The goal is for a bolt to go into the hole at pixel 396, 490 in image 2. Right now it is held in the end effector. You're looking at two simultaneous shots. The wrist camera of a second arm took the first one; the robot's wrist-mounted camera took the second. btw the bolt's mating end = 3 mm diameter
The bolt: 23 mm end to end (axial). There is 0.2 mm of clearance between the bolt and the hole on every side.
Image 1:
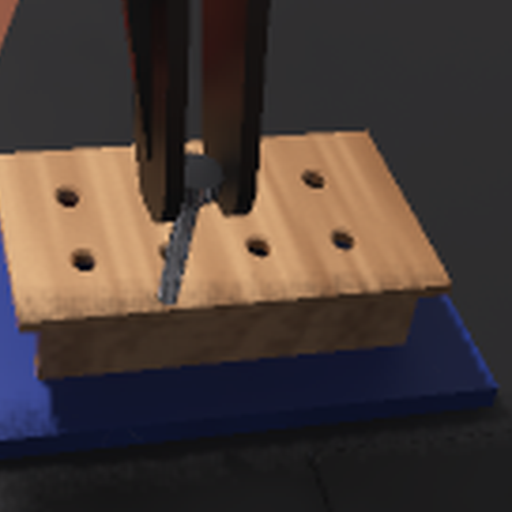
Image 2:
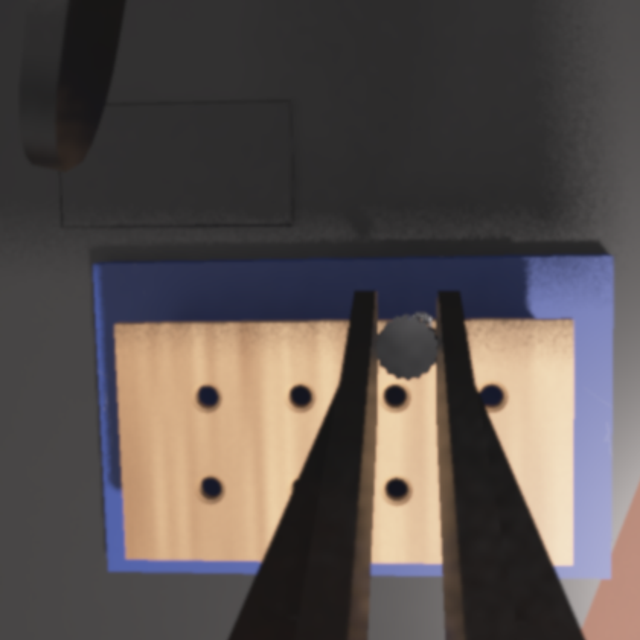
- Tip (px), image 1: (167,297)
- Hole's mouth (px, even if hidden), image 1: (152,190)
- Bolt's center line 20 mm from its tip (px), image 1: (192,188)
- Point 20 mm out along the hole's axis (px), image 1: (166,86)
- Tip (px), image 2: (421,323)
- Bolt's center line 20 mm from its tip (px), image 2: (408,345)
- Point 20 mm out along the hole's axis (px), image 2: (389,538)
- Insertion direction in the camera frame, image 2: [0.11, -0.12, 0.99]
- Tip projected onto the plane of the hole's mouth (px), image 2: (421,320)
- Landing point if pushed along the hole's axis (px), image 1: (165,310)
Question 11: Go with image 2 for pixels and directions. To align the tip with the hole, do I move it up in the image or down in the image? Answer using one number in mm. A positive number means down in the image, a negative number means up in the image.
24
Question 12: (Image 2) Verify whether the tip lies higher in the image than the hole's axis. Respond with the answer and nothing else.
Yes
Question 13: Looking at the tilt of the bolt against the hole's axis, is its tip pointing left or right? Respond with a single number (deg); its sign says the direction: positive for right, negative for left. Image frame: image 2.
3
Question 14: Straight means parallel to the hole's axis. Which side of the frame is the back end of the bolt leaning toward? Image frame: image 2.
Left
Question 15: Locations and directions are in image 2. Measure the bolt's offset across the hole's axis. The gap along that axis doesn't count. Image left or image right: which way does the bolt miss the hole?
Image right
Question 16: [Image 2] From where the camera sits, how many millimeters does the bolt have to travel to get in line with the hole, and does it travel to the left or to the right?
3 mm, to the left
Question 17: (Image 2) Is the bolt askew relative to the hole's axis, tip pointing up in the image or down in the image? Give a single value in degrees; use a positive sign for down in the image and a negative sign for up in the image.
1
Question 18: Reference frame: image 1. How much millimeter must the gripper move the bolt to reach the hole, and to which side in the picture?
4 mm to the left
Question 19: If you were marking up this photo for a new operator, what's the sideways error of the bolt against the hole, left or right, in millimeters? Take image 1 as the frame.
Right, 4 mm
